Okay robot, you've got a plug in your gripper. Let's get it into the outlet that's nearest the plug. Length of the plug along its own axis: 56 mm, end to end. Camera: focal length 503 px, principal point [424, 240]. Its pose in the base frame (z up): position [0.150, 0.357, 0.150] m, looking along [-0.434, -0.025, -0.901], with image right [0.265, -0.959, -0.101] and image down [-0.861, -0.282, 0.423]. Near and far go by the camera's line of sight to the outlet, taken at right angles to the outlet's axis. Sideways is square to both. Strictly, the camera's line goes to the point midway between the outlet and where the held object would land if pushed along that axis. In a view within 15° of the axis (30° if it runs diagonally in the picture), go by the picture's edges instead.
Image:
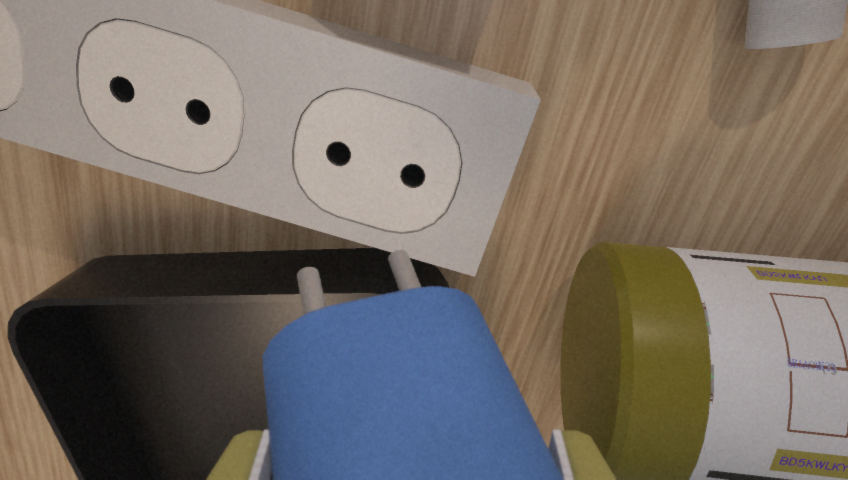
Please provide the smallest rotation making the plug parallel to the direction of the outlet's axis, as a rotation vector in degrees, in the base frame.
[-27, 12, 0]

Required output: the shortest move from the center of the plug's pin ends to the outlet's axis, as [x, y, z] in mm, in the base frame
[12.8, 3.4, 0.0]

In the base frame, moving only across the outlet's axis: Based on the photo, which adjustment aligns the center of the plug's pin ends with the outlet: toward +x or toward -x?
+x

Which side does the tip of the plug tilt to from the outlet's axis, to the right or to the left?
Left

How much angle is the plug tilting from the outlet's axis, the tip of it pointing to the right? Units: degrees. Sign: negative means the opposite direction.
-29

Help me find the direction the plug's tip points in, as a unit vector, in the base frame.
[0.19, 0.46, -0.87]

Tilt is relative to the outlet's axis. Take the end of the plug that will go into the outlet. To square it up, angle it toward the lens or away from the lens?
Away from the lens

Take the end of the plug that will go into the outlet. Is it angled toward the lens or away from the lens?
Toward the lens

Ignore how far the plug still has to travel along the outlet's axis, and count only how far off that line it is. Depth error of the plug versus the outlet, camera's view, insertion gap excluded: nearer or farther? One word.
farther

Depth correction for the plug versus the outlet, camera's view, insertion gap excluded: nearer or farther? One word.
nearer

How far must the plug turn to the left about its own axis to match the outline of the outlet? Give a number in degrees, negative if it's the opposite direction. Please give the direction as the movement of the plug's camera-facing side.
-15

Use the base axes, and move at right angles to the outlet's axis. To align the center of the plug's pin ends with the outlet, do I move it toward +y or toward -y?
+y

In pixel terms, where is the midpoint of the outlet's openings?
[375, 165]

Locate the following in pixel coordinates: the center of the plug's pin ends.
[353, 263]

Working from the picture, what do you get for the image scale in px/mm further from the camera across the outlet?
3.8

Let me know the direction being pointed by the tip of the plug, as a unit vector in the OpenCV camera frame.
[-0.30, -0.66, 0.69]

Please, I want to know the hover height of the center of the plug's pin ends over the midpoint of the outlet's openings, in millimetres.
27 mm

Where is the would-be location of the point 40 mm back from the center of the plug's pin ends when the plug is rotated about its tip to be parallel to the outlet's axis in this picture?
[287, 399]

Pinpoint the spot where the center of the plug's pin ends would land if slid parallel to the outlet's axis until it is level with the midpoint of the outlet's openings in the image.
[377, 214]
